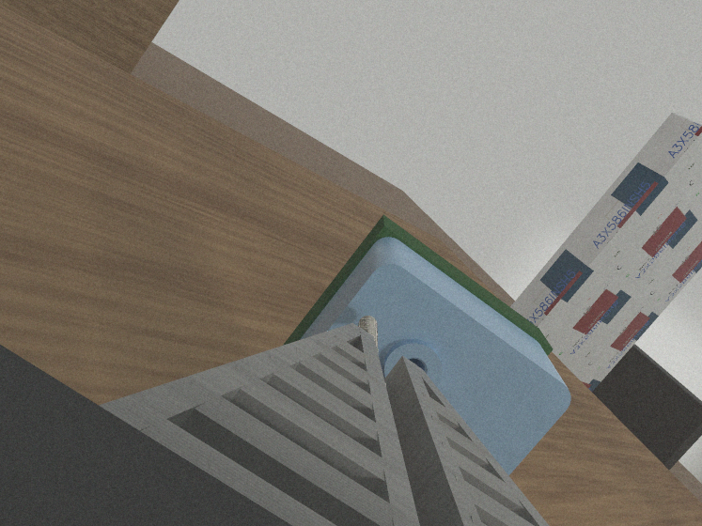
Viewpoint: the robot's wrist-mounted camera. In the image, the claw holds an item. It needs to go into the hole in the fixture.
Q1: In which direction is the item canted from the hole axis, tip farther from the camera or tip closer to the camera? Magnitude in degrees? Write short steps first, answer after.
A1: If it were straight, the item would be seen about 25° from end-on
It's seen about 22° from end-on
Its rear end leans 25 - 22 = 3° closer to the camera, so its tip points farther from the camera
Answer: 3° farther

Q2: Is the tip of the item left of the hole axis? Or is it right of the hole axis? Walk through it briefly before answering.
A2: Tip at [367, 324], hole at [413, 370]
Gap along the axis ≈ 2.7 mm
Pushed straight in, it lands at [368, 318]
Its miss has a component of 42.2 px left
Scale that way ≈ 4.64 px/mm
Offset = 42.2 / 4.64 = 9.1 mm
Answer: Left

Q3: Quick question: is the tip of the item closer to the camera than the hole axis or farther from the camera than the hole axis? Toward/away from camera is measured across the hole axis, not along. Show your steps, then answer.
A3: Tip at [367, 324], hole at [413, 370]
Gap along the axis ≈ 2.7 mm
Pushed straight in, it lands at [368, 318]
Its miss has a component of 54.3 px closer to the camera
Scale that way ≈ 4.35 px/mm
Offset = 54.3 / 4.35 = 12.5 mm
Answer: Closer
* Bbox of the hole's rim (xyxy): [401, 359, 425, 381]
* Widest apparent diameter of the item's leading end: 19 px
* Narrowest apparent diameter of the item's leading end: 18 px
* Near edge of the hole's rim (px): [412, 359]
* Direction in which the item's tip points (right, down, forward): [-0.01, -0.12, 0.99]
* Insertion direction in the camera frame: [0.01, -0.15, 0.99]
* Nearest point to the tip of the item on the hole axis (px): [414, 377]
